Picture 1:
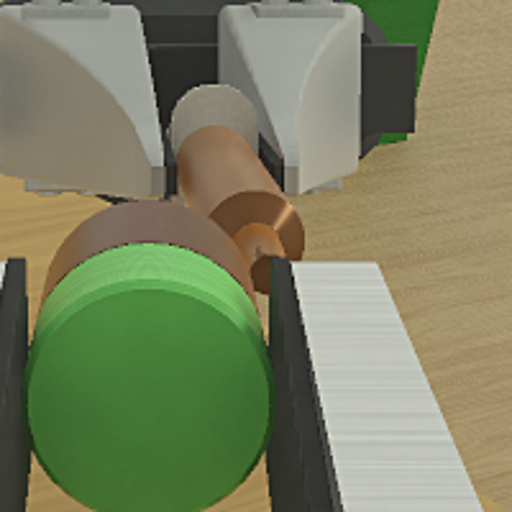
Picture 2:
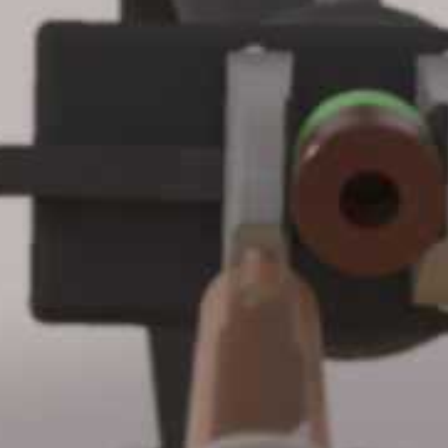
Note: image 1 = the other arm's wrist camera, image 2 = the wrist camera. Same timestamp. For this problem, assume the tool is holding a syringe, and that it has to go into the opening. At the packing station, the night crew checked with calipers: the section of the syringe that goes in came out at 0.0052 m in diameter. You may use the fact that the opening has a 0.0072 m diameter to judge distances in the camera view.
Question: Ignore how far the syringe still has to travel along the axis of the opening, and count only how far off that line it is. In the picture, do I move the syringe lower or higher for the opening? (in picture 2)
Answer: Move it higher in the picture.
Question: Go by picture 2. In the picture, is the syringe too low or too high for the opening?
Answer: It's too low in the picture.
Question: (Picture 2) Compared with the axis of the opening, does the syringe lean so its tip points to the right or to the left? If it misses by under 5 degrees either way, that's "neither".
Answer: neither
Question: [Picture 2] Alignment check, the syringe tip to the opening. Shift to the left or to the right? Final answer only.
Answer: right
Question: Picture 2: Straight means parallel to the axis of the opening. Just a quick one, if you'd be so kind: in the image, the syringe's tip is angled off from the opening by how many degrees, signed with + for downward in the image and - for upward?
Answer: -3°
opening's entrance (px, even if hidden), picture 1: (148, 301)
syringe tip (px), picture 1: (270, 274)
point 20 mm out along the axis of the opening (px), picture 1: (148, 246)
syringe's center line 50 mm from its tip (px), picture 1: (229, 193)
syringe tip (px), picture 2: (259, 266)
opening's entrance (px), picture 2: (369, 200)
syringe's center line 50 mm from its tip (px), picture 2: (259, 444)
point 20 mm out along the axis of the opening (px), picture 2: (374, 238)
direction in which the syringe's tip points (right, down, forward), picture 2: [0.00, -0.26, 0.97]
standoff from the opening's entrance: 20.9 mm
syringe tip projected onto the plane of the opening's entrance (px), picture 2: (265, 224)
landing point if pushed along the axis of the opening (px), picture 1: (287, 336)
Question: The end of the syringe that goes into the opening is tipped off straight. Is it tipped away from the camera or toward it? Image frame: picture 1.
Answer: toward
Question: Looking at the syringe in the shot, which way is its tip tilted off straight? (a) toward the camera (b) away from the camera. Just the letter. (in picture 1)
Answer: a
